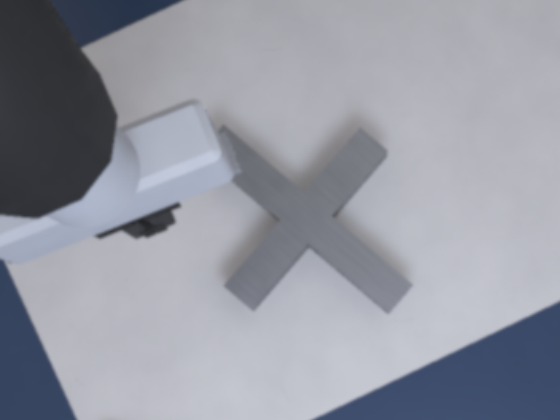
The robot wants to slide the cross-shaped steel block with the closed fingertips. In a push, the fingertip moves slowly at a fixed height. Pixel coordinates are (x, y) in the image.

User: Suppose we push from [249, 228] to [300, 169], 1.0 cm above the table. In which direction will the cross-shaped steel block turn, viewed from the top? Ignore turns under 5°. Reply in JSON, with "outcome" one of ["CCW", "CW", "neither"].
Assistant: {"outcome": "CW"}
